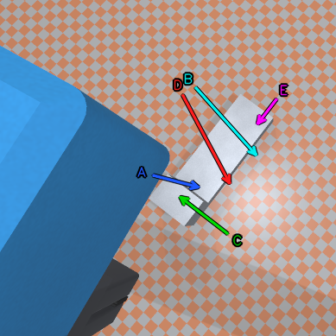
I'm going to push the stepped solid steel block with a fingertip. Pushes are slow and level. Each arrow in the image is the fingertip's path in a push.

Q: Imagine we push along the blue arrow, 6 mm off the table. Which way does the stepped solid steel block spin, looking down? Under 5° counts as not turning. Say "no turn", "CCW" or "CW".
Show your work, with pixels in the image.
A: The push goes from (153, 175) to (198, 187).
In the image, it goes mostly right.
The center of mass is at (207, 169).
The push's line passes below the center of mass.
Pushing right, below the center of mass, turns it counterclockwise.
Answer: CCW
